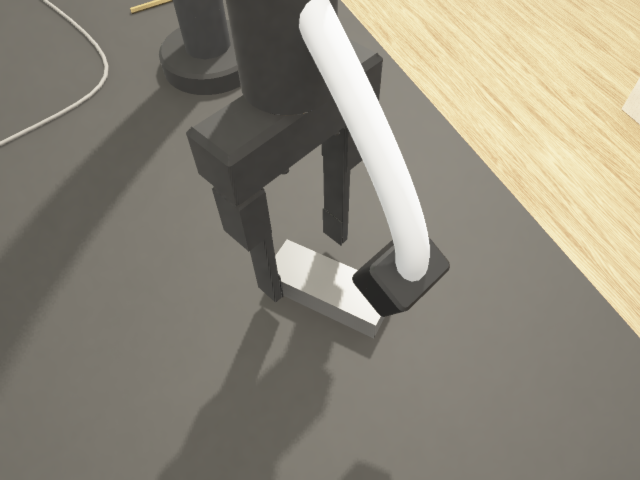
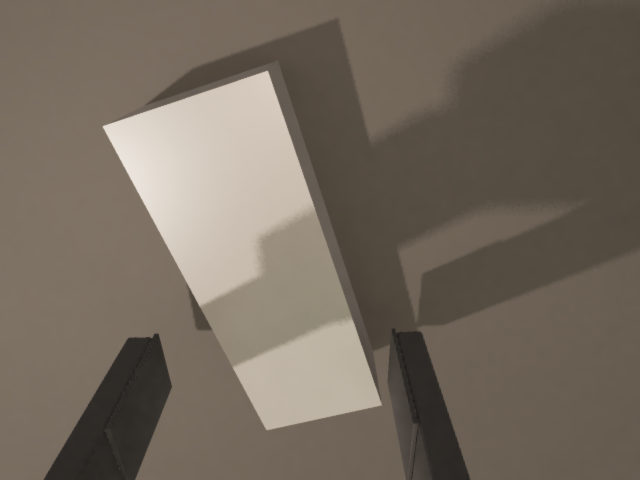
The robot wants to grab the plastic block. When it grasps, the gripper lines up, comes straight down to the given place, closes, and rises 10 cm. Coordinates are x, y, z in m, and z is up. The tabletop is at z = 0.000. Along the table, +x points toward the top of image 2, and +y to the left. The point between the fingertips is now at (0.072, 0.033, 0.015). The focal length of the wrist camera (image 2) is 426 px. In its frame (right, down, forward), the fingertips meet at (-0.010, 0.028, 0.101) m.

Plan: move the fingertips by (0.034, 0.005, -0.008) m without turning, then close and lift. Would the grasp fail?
No.

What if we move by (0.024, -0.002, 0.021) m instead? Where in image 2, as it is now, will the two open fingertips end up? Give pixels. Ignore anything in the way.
(115, 342) and (429, 335)

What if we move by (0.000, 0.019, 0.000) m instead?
(85, 360) and (308, 356)
